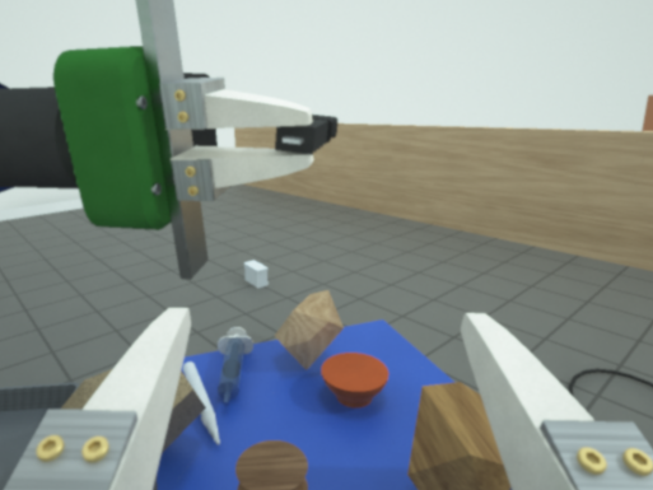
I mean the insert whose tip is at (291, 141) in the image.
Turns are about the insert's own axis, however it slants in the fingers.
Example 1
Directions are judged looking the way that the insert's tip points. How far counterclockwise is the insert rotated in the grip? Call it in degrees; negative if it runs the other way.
6.7
